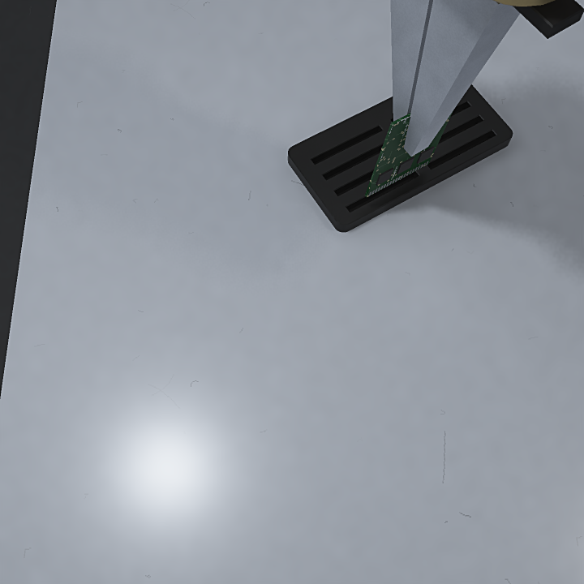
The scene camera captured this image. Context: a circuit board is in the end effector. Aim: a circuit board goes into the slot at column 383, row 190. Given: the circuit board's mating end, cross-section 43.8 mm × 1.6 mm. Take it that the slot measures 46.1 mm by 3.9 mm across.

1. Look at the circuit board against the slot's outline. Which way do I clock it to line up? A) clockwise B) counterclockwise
A
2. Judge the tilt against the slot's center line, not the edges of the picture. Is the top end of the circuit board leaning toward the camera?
No
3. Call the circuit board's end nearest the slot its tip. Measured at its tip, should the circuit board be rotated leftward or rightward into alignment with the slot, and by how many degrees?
Rightward, 5°
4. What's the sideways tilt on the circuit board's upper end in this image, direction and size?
Right, 5°
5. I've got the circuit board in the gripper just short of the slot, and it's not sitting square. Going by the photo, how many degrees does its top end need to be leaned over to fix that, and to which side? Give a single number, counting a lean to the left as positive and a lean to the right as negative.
5°
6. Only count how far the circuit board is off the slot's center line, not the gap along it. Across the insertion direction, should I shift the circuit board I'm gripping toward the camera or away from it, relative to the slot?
I should shift it toward the camera.
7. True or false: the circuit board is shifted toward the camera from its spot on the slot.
False
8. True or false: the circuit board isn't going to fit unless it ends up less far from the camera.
True
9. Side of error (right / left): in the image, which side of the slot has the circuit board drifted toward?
Right
